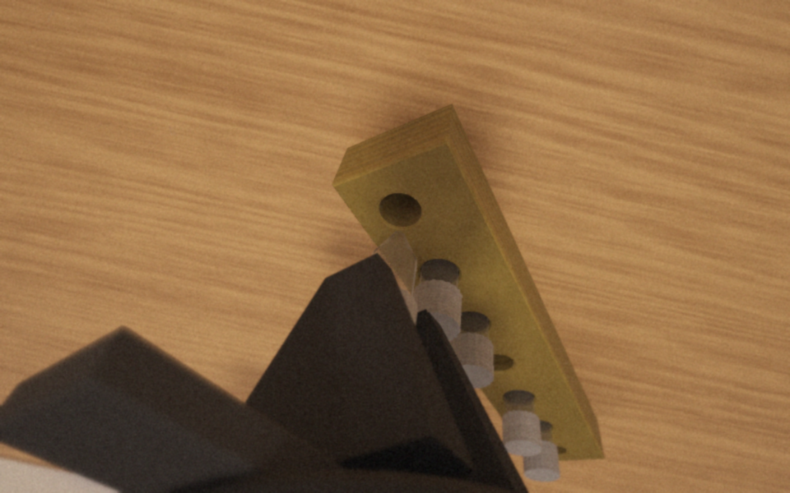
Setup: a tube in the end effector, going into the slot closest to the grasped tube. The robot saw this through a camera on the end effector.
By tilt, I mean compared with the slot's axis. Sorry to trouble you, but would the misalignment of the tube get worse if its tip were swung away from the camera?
Yes
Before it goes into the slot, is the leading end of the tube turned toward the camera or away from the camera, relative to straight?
away
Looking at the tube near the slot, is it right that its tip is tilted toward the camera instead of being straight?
No
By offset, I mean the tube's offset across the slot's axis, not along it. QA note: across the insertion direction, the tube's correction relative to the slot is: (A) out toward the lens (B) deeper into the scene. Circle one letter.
A
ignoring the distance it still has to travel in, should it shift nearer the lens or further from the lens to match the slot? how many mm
nearer the lens, 1 mm
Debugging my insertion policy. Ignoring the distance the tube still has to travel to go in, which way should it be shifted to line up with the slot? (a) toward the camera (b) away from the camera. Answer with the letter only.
a
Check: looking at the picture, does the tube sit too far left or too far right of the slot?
Too far right
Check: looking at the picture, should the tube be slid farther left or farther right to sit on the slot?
Farther left
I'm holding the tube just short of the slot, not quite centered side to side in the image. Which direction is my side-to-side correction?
Leftward.
